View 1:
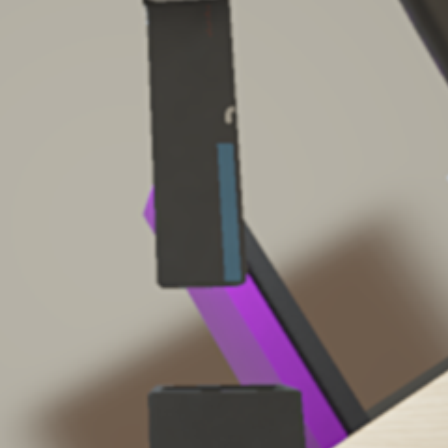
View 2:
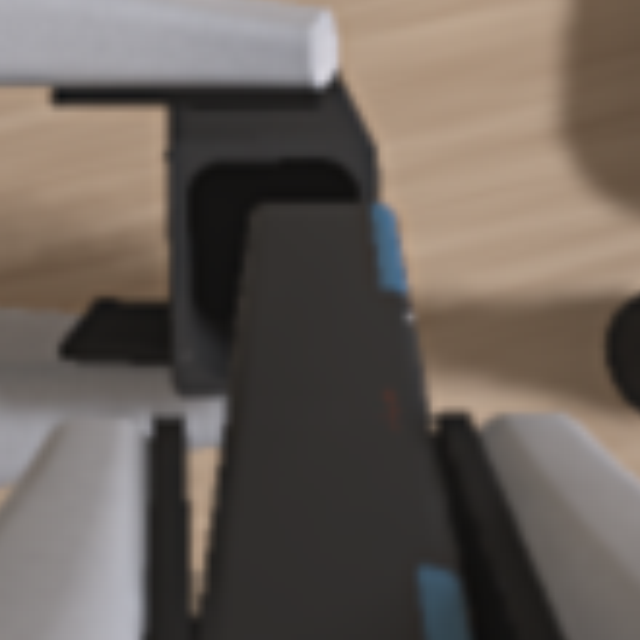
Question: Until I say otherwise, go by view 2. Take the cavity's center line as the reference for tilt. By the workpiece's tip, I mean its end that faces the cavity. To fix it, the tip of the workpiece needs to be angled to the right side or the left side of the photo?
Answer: It needs to be angled to the left side.
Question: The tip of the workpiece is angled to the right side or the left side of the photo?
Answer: It is angled to the right side.
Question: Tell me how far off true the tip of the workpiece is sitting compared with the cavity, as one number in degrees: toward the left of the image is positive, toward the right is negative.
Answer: -4.0°
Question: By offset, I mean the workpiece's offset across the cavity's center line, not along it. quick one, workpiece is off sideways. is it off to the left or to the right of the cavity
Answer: to the right
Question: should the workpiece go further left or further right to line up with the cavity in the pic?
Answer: further left
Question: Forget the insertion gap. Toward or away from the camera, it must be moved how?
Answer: Away from the camera
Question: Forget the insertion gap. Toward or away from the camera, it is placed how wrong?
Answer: Too much toward the camera
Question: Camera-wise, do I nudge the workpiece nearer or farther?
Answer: farther
